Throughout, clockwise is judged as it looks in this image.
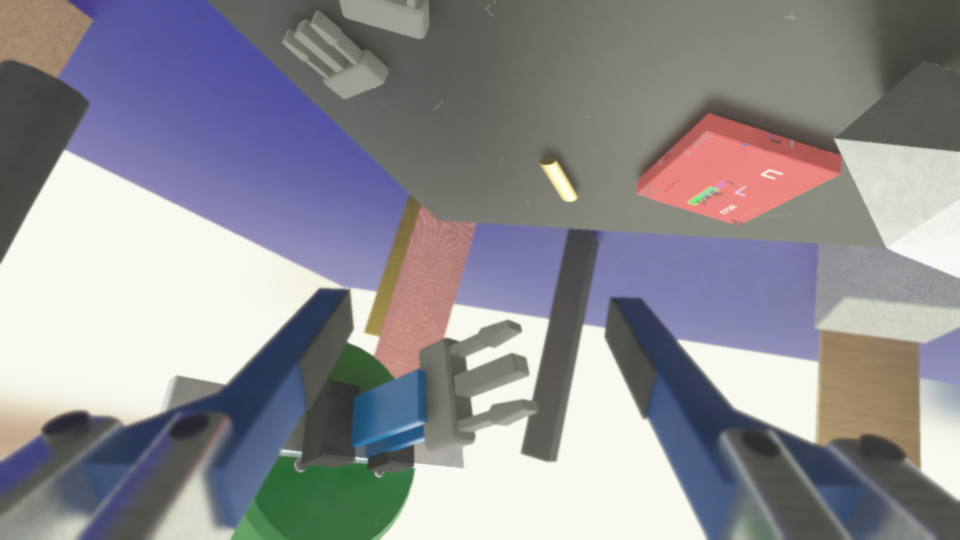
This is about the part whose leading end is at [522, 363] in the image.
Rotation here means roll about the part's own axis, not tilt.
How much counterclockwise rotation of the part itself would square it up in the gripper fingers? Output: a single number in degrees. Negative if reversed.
-4
